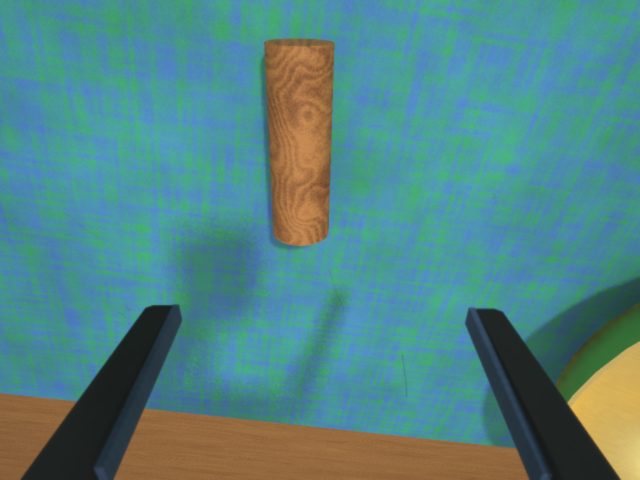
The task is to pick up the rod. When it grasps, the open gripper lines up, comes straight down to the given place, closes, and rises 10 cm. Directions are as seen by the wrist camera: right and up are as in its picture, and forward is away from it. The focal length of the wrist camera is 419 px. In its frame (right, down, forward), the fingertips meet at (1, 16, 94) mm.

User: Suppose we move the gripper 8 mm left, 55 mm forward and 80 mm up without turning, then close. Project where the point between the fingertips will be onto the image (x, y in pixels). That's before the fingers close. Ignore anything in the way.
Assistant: (300, 62)

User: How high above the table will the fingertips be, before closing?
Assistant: 13 mm

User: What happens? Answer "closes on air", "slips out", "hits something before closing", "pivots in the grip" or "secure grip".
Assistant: secure grip

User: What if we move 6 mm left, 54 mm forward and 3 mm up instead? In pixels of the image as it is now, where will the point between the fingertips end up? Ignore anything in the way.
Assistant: (305, 278)

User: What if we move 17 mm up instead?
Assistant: (323, 238)

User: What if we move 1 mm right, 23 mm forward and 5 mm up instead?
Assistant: (327, 281)

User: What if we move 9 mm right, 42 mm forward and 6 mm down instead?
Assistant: (350, 307)
